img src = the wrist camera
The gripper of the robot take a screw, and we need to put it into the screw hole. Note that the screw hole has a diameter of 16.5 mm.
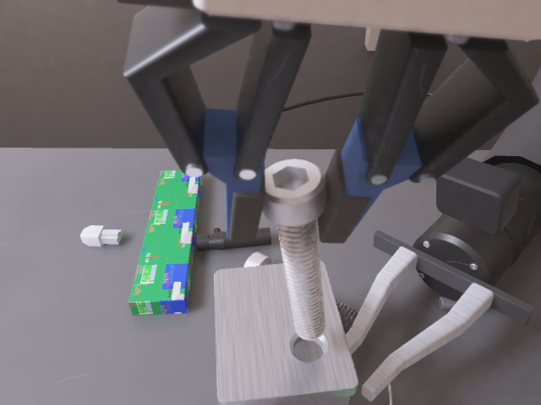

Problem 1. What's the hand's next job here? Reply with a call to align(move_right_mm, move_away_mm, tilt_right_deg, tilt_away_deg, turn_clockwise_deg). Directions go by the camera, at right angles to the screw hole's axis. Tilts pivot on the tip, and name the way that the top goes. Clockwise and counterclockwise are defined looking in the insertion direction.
align(-0.2, 0.2, 6, 4, 0)
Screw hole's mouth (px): (308, 345)
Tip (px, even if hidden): (310, 327)
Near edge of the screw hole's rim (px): (307, 359)
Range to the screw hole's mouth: 25.2 cm
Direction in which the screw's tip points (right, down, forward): [0.14, 0.73, 0.67]
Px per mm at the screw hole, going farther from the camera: 1.7
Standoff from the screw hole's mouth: 17 mm
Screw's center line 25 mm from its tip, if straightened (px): (312, 295)
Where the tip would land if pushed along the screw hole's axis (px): (309, 345)
